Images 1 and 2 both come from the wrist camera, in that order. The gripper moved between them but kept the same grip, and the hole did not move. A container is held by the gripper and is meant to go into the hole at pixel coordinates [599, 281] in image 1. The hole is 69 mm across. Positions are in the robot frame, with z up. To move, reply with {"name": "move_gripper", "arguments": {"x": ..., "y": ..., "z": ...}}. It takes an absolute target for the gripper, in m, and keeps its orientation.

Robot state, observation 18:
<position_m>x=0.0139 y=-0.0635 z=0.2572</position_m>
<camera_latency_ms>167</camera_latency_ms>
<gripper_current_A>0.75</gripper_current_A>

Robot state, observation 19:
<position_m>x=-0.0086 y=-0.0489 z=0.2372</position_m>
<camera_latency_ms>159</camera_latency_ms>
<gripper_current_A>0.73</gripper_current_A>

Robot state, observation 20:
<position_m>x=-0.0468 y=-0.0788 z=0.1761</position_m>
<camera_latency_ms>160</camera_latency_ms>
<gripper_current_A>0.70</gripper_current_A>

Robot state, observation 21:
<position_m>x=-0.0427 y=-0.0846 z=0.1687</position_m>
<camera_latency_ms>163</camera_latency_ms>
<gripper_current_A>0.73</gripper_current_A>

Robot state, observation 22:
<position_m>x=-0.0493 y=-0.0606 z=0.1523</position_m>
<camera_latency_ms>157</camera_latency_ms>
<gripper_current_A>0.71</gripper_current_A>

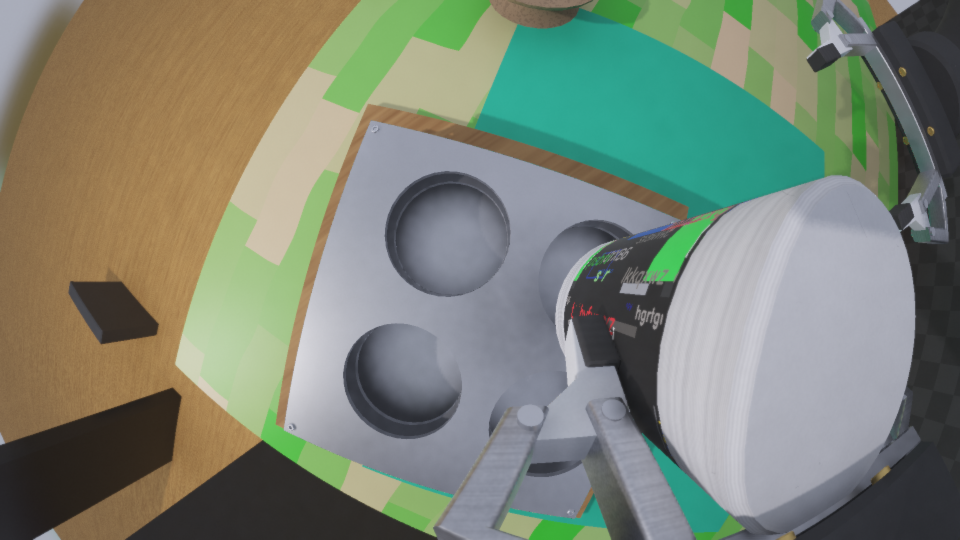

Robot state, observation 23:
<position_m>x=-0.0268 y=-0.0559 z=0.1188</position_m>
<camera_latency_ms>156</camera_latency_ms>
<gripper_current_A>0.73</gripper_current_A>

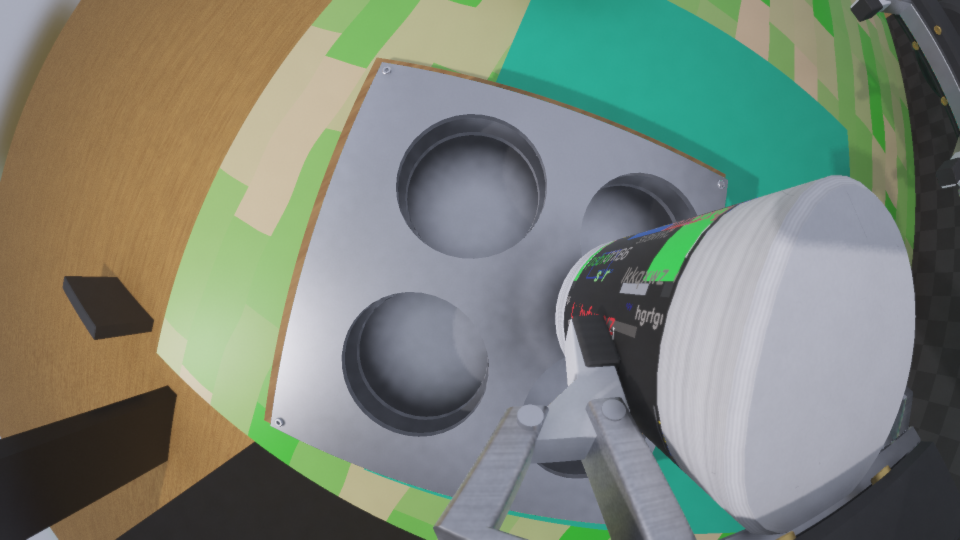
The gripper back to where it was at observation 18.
{"name": "move_gripper", "arguments": {"x": 0.0139, "y": -0.0635, "z": 0.2572}}
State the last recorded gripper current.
0.73 A
